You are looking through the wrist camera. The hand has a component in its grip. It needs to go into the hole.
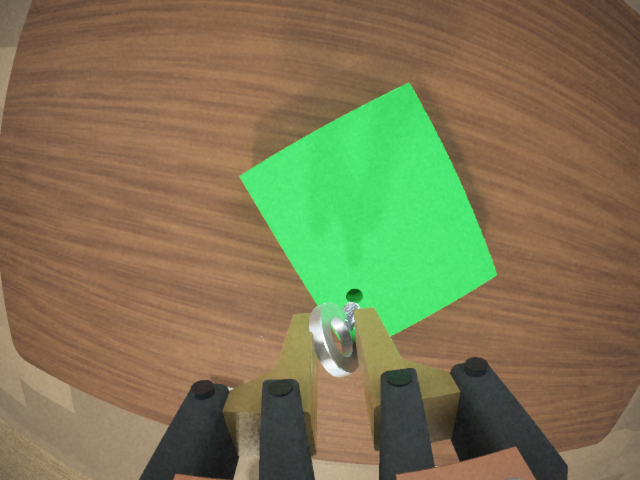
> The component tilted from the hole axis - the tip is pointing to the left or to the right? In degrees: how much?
16.8° right

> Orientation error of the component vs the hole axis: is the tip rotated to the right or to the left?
Right

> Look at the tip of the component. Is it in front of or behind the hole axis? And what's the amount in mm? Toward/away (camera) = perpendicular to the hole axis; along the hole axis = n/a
0.7 mm in front

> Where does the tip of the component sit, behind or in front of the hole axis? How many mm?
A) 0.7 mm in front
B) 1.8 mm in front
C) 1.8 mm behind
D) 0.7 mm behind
A
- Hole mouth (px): [354, 296]
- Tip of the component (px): [352, 309]
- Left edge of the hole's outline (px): [346, 298]
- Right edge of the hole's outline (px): [362, 294]
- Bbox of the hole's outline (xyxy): [346, 288, 362, 304]
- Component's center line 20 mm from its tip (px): [336, 339]
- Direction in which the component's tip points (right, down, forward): [0.30, -0.21, 0.93]
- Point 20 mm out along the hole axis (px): [360, 321]

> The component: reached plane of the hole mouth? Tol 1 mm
No
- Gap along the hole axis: 12.1 mm
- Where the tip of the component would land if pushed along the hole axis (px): [349, 295]
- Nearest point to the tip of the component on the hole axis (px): [357, 310]
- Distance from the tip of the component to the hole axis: 1.9 mm
